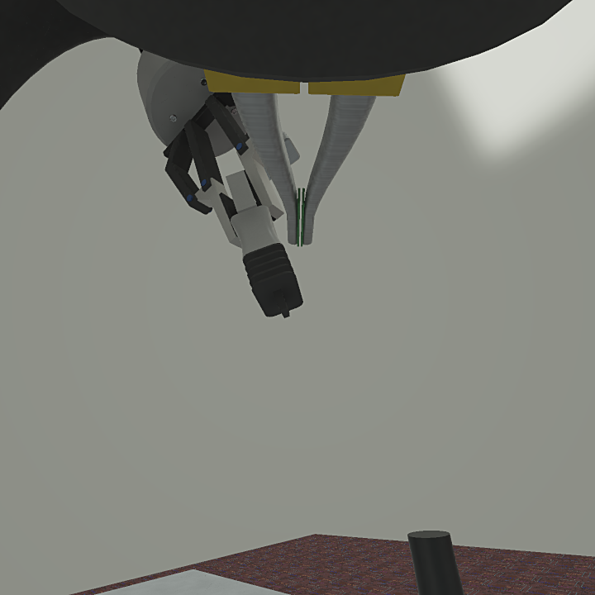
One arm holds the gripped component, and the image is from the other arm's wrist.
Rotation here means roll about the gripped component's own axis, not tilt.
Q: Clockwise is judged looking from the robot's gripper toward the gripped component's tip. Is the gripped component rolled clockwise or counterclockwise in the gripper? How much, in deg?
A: 27° counterclockwise
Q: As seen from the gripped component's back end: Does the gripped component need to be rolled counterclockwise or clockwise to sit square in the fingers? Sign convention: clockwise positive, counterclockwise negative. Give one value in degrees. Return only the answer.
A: +27
